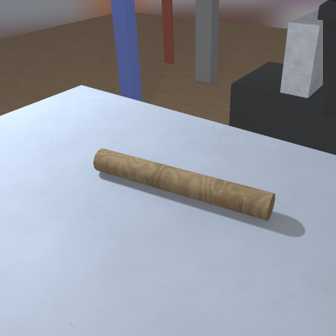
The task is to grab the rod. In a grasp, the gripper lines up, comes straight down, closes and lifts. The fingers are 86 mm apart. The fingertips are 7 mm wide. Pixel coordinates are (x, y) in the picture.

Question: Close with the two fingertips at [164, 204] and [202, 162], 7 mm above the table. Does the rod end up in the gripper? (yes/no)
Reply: yes
